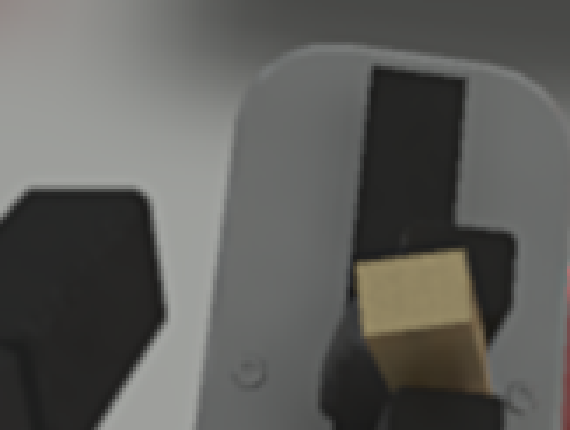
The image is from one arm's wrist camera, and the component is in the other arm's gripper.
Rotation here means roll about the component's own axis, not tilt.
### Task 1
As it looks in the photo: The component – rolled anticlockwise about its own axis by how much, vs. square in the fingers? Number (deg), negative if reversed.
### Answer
+11.0
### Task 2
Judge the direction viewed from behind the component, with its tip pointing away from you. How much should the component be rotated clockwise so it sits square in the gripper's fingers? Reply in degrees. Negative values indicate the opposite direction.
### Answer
-11.0
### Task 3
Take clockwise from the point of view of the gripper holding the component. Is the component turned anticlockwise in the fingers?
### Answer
No
